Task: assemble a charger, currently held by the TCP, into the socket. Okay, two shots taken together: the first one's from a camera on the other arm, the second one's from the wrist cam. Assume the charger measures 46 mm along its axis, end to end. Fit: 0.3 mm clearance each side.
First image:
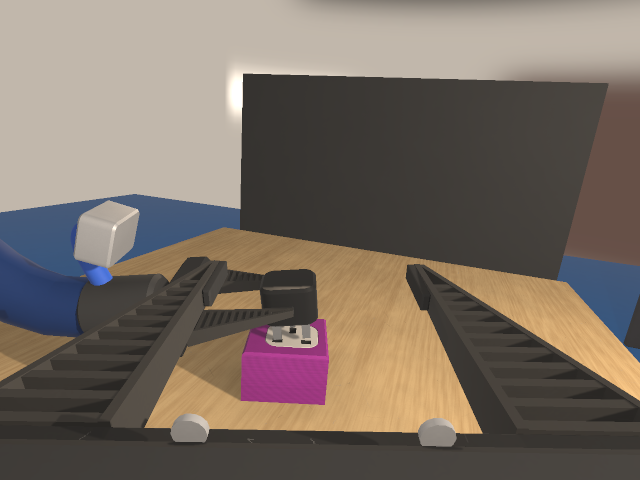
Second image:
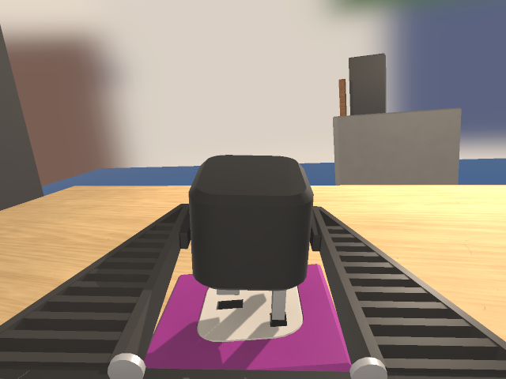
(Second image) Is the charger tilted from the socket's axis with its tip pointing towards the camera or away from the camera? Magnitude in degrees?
away, 8 degrees

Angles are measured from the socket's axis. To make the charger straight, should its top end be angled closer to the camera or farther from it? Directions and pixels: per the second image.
It should be angled farther from the camera.

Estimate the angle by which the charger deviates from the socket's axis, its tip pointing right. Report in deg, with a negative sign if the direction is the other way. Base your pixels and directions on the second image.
-6

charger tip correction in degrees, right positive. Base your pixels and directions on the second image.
6
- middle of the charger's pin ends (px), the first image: (292, 330)
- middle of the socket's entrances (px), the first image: (292, 335)
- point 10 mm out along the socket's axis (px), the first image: (293, 323)
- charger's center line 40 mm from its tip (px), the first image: (288, 285)
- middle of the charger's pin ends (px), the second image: (249, 292)
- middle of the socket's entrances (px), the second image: (250, 302)
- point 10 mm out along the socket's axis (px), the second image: (247, 277)
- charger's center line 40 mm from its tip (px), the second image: (251, 189)
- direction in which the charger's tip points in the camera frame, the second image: [-0.02, 0.93, 0.37]
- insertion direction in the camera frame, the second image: [0.10, 0.96, 0.25]
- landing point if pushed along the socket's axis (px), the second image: (250, 302)
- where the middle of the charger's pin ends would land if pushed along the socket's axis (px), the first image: (292, 335)
